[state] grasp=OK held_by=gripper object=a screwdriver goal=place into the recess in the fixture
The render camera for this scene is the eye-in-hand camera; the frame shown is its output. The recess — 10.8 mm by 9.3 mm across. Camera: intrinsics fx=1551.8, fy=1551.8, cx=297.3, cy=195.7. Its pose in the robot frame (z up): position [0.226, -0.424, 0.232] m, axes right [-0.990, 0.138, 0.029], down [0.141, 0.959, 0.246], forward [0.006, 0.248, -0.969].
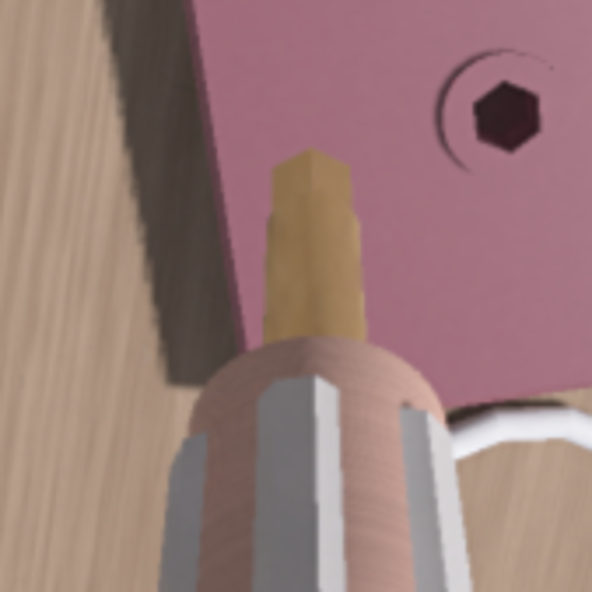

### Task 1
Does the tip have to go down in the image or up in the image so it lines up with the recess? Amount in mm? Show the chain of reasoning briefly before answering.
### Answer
Tip at (311, 183), recess at (507, 117)
Gap along the axis ≈ 45.7 mm
Pushed straight in, it lands at (299, 105)
Its miss has a component of 13.0 px up in the image
Scale that way ≈ 7.0 px/mm
Offset = 13.0 / 7.0 = 1.9 mm
=> 1.9 mm down

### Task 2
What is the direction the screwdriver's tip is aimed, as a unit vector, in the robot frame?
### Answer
[-0.07, -0.29, -0.95]

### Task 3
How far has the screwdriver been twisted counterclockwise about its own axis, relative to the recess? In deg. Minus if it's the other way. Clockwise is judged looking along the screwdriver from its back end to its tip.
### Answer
-6

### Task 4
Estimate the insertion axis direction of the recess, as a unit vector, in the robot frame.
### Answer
[0.00, 0.00, -1.00]

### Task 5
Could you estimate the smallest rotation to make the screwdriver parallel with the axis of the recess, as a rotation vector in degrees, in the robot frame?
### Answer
[17, -4, 0]

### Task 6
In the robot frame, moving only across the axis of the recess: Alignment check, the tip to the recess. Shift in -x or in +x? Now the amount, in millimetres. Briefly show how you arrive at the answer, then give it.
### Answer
Move right ≈ 29.3 mm, along [-0.99, 0.14, 0.00]
Move down in the image ≈ 1.9 mm, along [0.14, 0.99, 0.00]
x: 29.3 × -0.99 + 1.9 × 0.14 = -28.7 mm
=> 28.7 mm -x

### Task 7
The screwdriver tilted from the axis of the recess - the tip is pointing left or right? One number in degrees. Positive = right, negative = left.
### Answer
1

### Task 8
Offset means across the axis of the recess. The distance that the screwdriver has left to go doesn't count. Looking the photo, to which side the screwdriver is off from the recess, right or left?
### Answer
Left

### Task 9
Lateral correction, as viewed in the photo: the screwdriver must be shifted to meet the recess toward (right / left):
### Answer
Right

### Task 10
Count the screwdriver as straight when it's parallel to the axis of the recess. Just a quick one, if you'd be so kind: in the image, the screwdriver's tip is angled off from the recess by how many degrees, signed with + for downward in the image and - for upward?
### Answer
-17°
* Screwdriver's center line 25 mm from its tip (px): (314, 314)
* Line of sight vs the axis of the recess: 15 degrees
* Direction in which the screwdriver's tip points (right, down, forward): [0.00, -0.52, 0.85]
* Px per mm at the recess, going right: 7.1
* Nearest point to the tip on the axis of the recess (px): (572, 197)
